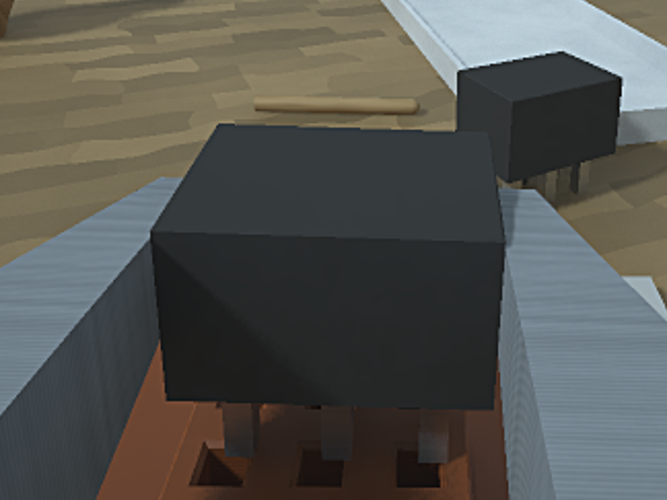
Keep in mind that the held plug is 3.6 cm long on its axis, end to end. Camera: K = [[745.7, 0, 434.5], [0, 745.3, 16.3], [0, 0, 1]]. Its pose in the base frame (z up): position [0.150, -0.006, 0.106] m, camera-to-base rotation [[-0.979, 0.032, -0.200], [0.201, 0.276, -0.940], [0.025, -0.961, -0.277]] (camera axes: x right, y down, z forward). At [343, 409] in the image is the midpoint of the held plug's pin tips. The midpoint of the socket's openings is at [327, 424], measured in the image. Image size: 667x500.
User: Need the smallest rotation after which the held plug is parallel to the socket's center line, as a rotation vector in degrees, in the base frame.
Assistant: [2, 0, 0]
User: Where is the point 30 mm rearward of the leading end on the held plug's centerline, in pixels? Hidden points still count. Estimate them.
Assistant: [342, 215]
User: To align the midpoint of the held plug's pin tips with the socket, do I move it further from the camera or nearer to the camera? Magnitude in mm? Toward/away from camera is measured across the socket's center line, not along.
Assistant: nearer, 1.7 mm
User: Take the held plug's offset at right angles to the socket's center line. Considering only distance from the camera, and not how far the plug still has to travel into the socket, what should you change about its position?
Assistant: Move it closer to the camera
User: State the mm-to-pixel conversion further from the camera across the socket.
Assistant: 6.0
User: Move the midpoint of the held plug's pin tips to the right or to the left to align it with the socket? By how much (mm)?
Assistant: left, 2.2 mm
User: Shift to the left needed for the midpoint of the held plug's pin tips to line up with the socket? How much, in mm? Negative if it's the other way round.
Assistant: 2.2
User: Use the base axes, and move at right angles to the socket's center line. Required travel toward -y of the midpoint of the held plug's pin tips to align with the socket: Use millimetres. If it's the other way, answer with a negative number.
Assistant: -1.6
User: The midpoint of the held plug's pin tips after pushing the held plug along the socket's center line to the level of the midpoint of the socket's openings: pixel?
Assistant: [343, 412]
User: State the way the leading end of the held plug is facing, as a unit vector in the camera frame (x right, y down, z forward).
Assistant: [-0.03, 0.95, 0.31]
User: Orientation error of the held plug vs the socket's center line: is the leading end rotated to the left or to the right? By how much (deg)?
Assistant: 0 degrees
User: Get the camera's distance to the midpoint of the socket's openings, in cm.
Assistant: 11.3 cm
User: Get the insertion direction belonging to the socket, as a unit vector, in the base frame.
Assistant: [0.00, 0.00, -1.00]
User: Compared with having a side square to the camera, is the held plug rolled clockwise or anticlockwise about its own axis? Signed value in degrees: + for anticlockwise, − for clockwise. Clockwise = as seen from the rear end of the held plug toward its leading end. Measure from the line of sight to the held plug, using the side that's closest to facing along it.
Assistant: -7
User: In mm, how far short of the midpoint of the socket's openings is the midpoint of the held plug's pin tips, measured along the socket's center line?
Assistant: 0.5 mm
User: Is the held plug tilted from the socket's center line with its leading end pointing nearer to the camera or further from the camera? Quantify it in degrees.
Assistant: further, 2 degrees
